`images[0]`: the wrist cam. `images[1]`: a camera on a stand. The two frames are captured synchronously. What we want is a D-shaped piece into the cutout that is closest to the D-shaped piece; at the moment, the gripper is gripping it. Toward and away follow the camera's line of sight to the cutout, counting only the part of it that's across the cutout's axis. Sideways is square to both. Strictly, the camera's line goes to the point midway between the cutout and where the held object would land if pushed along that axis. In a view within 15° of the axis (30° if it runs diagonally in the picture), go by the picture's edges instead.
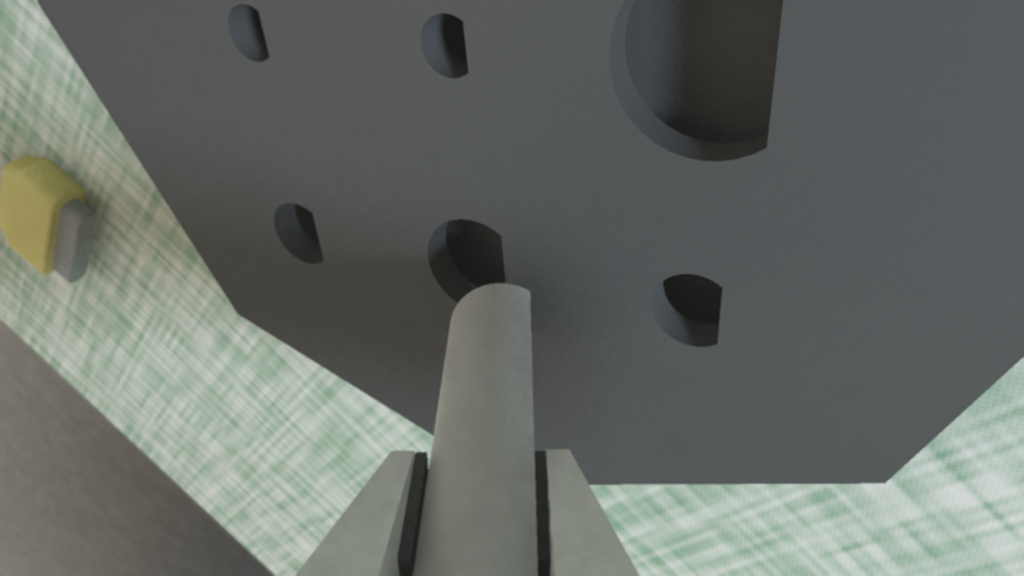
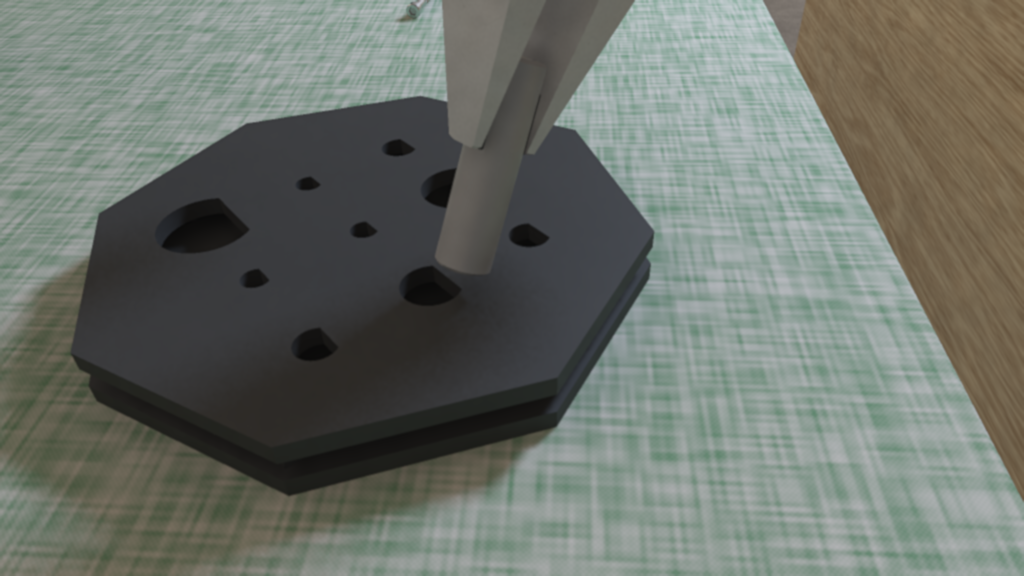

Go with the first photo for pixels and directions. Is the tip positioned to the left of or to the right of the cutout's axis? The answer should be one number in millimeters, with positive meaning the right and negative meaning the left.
11
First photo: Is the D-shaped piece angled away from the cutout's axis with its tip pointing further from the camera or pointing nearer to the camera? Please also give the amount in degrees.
Further, 20°
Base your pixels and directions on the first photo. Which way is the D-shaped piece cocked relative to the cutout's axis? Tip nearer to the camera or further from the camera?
Further
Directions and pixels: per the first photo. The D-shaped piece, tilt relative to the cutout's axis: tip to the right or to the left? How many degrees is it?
Left, 17°
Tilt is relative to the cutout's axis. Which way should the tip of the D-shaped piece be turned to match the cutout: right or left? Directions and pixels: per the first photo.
Right
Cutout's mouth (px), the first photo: (474,268)
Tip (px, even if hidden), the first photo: (501,324)
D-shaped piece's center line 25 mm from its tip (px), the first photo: (498,410)
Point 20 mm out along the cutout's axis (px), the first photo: (418,327)
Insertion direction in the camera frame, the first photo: [0.44, -0.52, 0.74]
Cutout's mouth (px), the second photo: (431,285)
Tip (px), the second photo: (462,265)
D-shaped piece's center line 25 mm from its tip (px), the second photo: (482,190)
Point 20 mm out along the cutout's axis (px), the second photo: (424,234)
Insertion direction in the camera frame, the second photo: [0.03, 0.77, 0.64]
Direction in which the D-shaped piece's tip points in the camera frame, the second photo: [-0.26, 0.91, 0.32]
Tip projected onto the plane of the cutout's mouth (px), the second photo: (464,283)
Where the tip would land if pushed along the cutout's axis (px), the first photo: (518,304)
